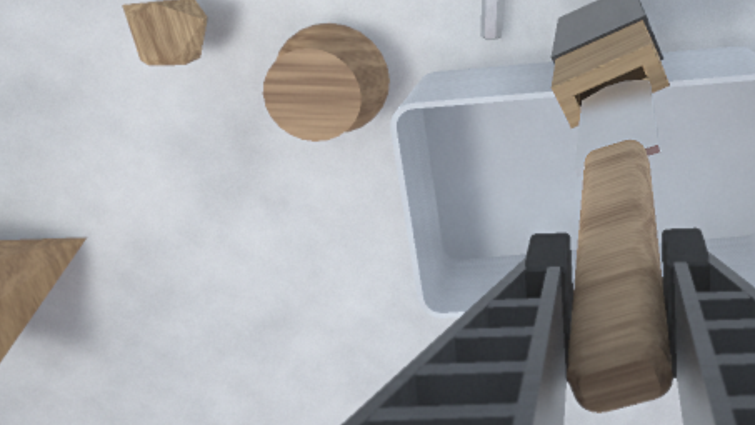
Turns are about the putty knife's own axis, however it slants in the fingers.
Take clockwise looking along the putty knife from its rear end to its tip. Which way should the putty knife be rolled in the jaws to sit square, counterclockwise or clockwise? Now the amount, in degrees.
16° clockwise
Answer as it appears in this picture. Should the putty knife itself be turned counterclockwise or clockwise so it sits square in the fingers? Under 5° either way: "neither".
clockwise
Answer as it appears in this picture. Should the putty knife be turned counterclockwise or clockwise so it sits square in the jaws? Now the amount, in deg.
16° clockwise
